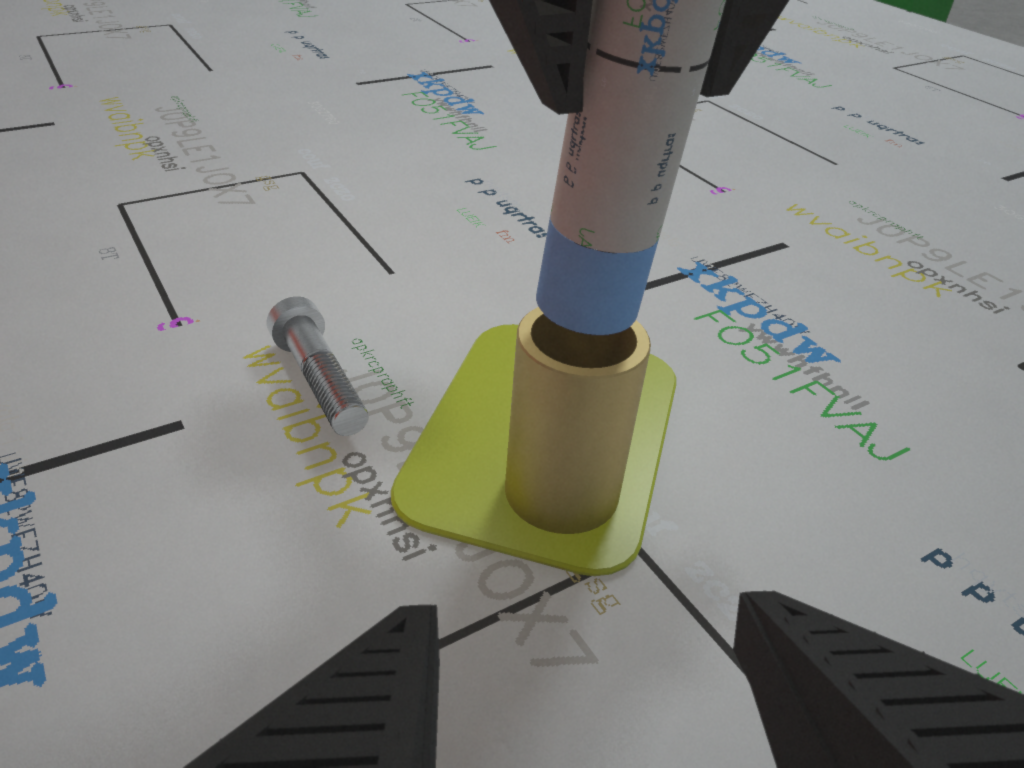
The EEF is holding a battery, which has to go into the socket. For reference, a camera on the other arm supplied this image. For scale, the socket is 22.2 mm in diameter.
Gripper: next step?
Swing the battery's top 4° left, pivoting on its lower end. Shift the battery 1.3 mm towards the camera. Then guide it straight in.

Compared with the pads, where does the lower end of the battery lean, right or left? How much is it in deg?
Left, 7°
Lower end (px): [586, 305]
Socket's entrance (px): [583, 335]
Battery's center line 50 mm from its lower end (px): [643, 53]
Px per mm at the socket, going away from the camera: 2.8
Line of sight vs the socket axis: 55°
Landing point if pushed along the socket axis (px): [582, 331]
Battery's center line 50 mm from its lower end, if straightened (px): [622, 50]
